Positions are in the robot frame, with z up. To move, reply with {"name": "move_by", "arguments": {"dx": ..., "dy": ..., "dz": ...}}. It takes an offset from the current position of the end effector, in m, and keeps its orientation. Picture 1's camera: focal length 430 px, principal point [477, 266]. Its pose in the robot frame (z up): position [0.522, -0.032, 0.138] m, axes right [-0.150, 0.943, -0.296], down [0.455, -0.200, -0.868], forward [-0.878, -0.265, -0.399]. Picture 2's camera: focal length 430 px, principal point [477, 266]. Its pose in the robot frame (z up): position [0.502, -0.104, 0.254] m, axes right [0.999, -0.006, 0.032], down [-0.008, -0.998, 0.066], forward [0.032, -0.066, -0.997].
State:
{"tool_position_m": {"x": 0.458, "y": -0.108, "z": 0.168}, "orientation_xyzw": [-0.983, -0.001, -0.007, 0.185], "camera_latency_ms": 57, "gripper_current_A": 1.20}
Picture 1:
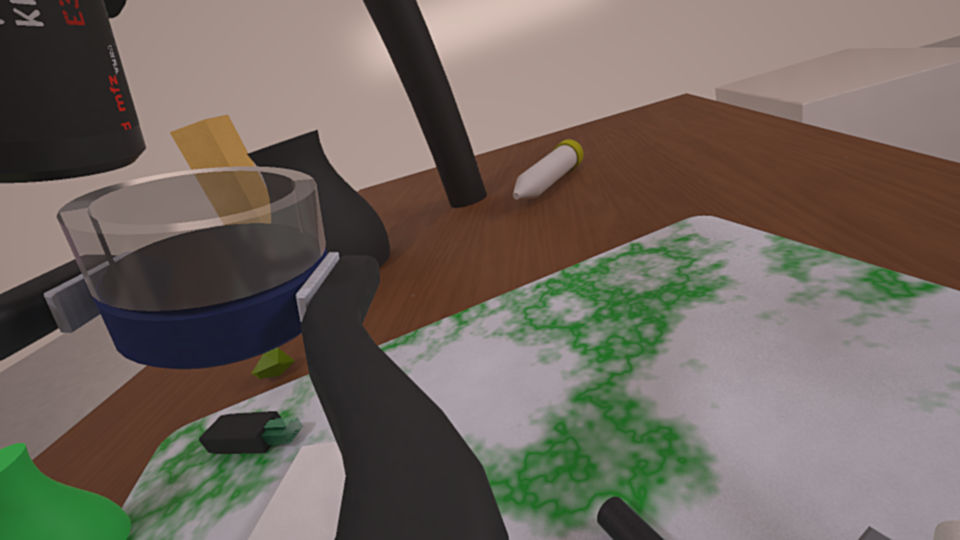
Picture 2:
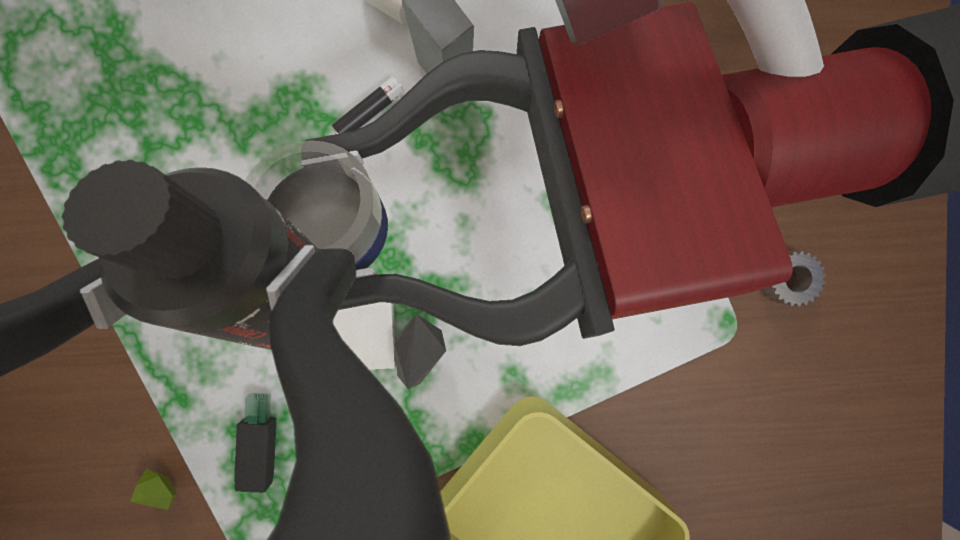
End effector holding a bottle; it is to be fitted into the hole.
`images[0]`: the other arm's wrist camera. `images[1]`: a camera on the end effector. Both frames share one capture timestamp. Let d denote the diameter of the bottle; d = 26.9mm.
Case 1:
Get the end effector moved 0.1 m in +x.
{"name": "move_by", "arguments": {"dx": 0.100, "dy": 0.000, "dz": 0.000}}
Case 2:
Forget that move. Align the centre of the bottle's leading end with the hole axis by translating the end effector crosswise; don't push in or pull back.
{"name": "move_by", "arguments": {"dx": 0.000, "dy": 0.026, "dz": -0.008}}
